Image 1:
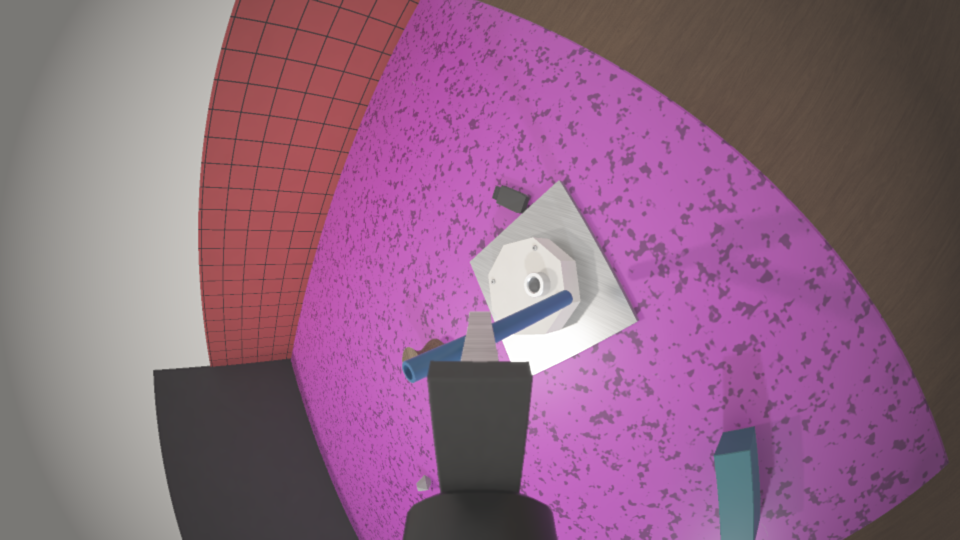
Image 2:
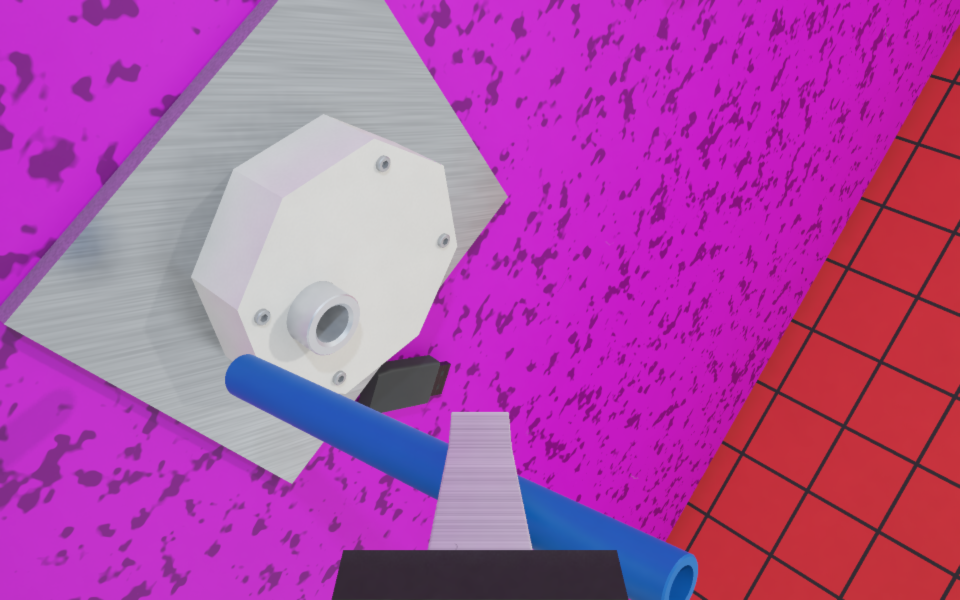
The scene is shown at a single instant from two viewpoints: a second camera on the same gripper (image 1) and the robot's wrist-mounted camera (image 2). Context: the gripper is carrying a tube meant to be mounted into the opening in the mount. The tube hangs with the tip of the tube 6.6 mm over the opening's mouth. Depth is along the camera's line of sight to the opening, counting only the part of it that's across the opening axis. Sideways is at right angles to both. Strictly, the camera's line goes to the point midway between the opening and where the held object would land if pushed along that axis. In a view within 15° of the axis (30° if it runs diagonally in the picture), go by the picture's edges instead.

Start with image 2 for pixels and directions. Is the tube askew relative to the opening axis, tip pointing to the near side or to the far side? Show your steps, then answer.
Tip at (244, 375)
50 mm back along its center line: (370, 436)
If it were straight, that would be at (370, 474)
The difference has a component of 18.8 px to the near side
At about 2.43 px/mm, that's 18.8 / 2.43 = 7.7 mm
Its tail end leans asin(7.7 / 50) = 9° that way, so its tip points to the far side
Answer: far side
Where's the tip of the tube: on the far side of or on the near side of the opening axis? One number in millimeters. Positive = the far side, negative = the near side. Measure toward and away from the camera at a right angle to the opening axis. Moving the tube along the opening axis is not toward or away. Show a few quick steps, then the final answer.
Image 2: tip at (244, 375), opening at (334, 325)
Image 1: tip at (566, 297), opening at (533, 284)
Let g be the gap along the axis, d the offset away from image 2's camera, and s the offset downward in image 2
s ≈ 25.4 mm
In image 2 it looks -12.0 mm out along the axis: 0.77 g + 0.64 d - 0.04 s = -12.0
In image 1 it looks 11.0 mm across the axis (down is positive): -0.89 d - 0.45 s = 11.0
Solving: g = 6.7 mm, d = -25.2 mm
Answer: -25.2
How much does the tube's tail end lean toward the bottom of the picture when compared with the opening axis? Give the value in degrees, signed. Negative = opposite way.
-8
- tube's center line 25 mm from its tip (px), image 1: (545, 308)
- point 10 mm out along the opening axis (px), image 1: (525, 285)
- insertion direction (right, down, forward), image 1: [0.72, -0.02, 0.69]
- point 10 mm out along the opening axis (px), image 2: (357, 340)
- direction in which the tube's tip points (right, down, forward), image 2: [-0.73, -0.22, 0.64]
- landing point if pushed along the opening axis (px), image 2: (229, 364)
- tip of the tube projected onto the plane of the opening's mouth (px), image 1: (570, 296)
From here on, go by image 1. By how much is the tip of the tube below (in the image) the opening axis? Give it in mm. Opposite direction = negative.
12.2
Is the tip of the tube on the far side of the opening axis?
no
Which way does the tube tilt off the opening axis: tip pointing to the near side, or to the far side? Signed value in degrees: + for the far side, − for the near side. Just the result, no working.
-4
